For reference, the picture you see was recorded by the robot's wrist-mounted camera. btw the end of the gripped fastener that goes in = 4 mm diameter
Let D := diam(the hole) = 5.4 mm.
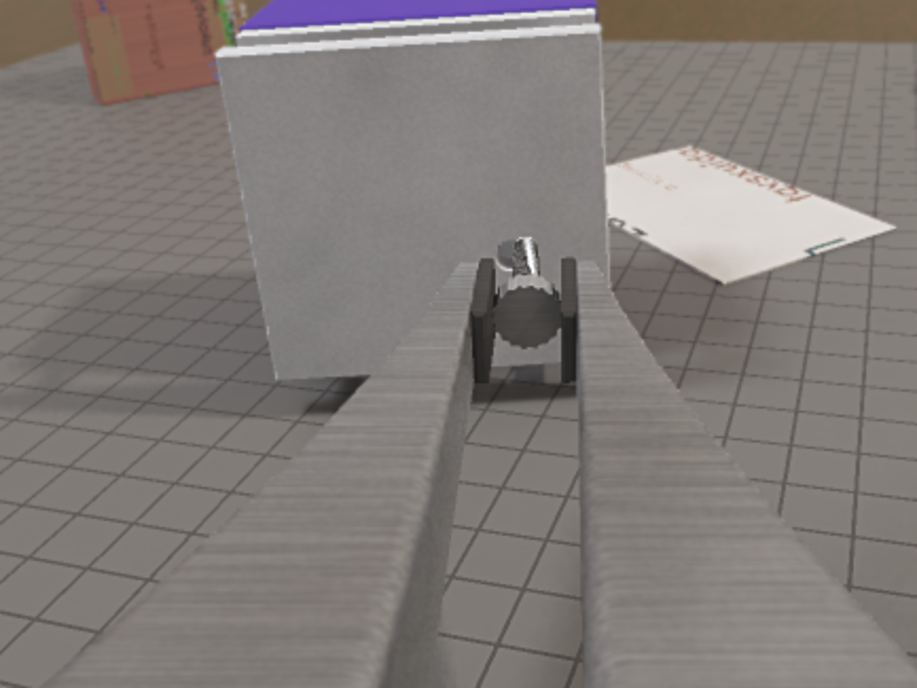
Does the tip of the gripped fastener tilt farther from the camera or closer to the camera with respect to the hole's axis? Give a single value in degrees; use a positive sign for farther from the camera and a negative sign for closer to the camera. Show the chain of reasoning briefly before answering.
If it were straight, the gripped fastener would be seen about 23° from end-on
It's seen about 23° from end-on
Its rear end leans 23 - 23 = 0°
Final answer: 0

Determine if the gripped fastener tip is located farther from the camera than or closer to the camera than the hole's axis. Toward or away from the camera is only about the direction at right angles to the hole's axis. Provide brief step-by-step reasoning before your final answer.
Tip at (525, 247), hole at (511, 255)
Gap along the axis ≈ 20.5 mm
Pushed straight in, it lands at (524, 201)
Its miss has a component of 54.6 px closer to the camera
Scale that way ≈ 5.32 px/mm
Offset = 54.6 / 5.32 = 10.3 mm
Final answer: Closer
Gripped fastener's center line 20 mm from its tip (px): (527, 305)
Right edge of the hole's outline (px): (526, 256)
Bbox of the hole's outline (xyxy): [495, 241, 526, 269]
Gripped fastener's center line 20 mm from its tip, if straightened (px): (525, 304)
